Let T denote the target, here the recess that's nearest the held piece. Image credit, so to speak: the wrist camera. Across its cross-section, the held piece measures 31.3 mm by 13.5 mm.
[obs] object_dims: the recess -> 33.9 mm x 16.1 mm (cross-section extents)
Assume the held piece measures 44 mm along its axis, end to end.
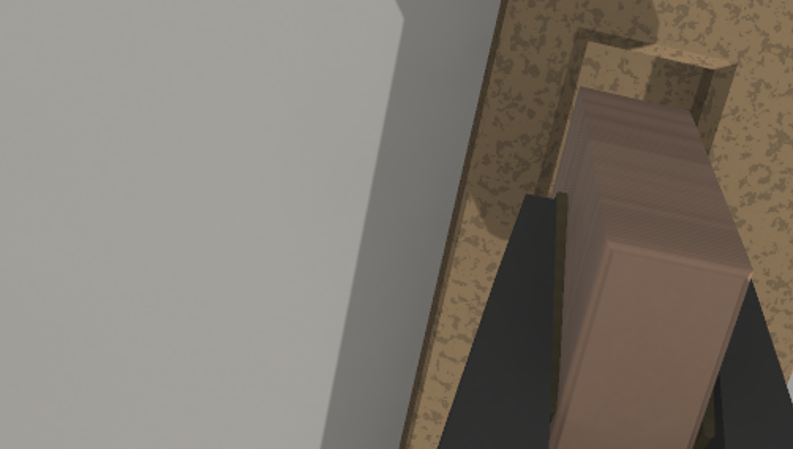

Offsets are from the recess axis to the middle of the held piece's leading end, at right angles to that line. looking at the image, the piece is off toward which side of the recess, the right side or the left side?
the left side

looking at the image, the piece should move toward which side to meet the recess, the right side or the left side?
the right side

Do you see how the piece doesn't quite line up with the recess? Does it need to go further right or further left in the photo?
It needs to go further right.

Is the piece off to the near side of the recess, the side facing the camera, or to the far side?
far

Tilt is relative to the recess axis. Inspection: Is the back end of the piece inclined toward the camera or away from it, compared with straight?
The back end is inclined 2.1° toward the camera.

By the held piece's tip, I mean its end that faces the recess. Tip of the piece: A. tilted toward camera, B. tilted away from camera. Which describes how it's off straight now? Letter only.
B
